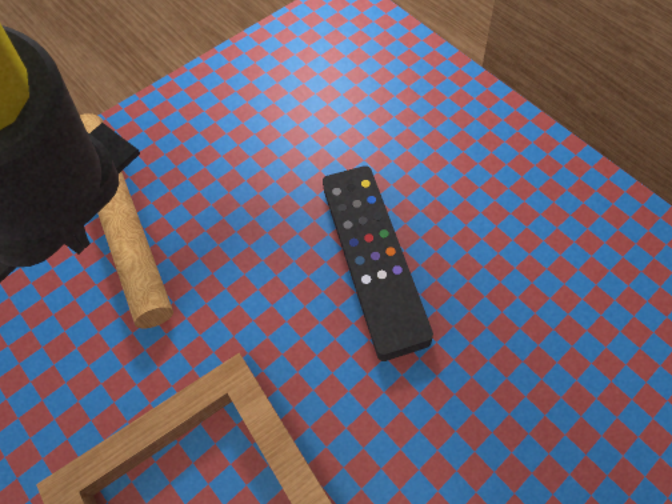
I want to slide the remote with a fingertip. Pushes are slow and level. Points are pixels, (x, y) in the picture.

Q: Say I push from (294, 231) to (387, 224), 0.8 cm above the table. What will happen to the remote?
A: It slides, and turns clockwise by about 30° (seen from above).
